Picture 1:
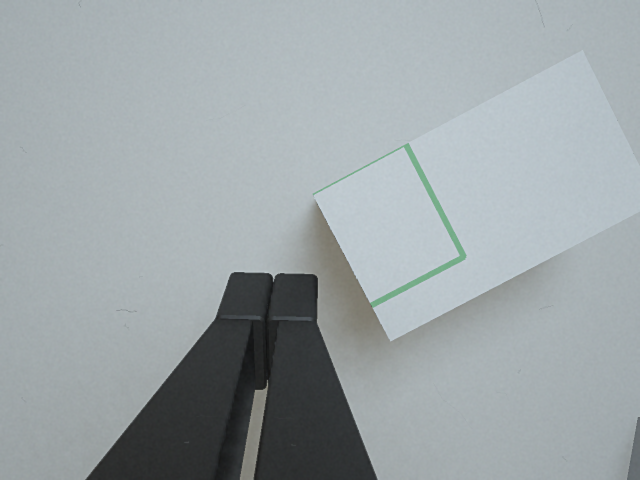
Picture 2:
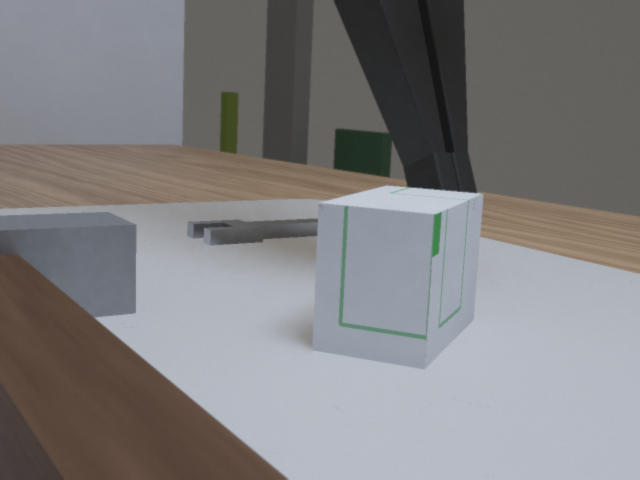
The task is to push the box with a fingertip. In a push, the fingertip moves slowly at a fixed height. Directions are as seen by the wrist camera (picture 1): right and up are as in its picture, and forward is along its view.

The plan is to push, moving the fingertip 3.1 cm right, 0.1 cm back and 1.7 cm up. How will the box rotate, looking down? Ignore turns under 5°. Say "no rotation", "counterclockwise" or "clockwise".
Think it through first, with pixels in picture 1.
The push goes from [274, 306] to [410, 234].
In picture 1, it goes mostly right.
The center of mass is at [456, 200]. Projected to the push's height, it's at [474, 198].
The push's line passes through the center of mass.
Pushing right, through the center of mass, slides it with almost no turn.
Answer: no rotation
